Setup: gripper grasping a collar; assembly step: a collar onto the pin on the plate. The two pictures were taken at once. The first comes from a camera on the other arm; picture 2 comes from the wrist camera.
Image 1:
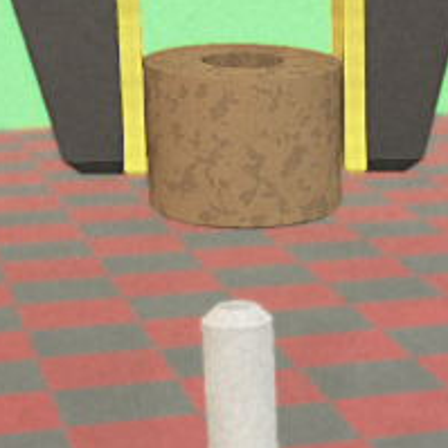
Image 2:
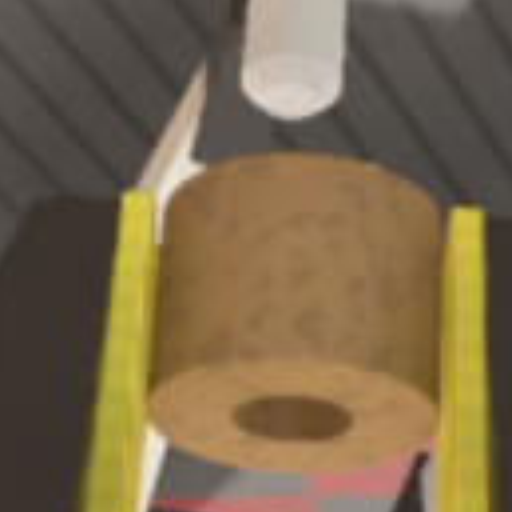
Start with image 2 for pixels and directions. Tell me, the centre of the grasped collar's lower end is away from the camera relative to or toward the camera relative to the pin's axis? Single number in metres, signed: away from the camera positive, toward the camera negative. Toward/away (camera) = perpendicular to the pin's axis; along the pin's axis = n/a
-0.0006
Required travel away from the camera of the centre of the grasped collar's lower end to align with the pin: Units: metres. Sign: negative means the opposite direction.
0.0006
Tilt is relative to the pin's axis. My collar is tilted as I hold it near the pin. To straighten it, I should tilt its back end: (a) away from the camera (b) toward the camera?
b
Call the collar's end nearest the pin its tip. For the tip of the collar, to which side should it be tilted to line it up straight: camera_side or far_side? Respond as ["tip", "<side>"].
["tip", "far_side"]
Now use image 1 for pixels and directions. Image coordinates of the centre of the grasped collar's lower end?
[246, 203]
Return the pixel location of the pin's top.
[236, 305]
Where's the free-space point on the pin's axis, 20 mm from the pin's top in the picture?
[226, 84]
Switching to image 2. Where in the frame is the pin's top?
[290, 101]
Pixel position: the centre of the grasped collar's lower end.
[303, 219]
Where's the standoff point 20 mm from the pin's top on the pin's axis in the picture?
[269, 379]
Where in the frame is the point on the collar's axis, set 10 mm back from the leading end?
[295, 372]
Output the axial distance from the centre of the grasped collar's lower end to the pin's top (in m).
0.0093
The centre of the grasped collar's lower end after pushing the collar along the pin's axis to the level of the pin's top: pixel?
[311, 96]
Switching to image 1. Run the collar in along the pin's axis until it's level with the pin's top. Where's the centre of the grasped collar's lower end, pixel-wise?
[250, 303]
